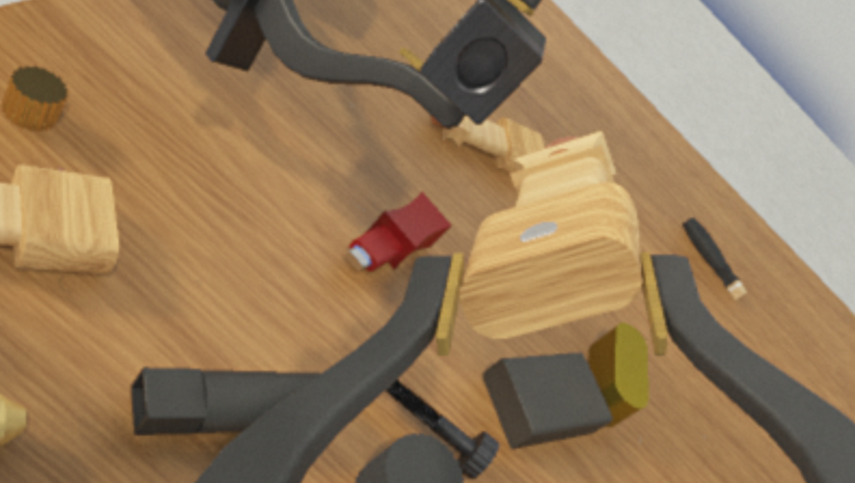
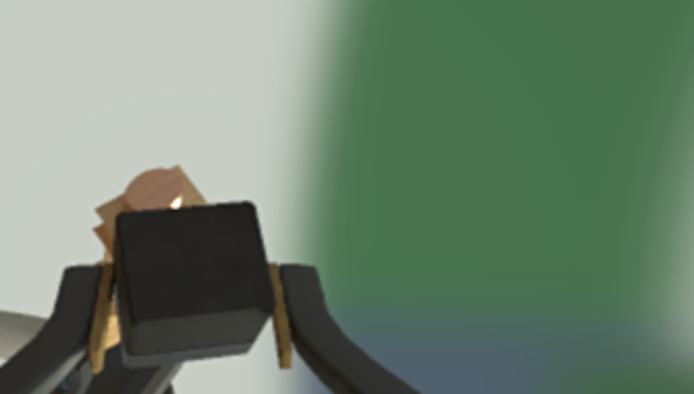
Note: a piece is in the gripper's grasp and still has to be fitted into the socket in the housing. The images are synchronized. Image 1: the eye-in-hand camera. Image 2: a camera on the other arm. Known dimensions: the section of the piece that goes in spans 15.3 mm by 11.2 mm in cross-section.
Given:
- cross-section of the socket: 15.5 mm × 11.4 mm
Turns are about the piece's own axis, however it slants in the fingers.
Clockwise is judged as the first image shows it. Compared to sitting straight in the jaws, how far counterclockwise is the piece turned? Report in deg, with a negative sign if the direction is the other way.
19
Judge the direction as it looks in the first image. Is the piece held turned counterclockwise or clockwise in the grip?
Counterclockwise
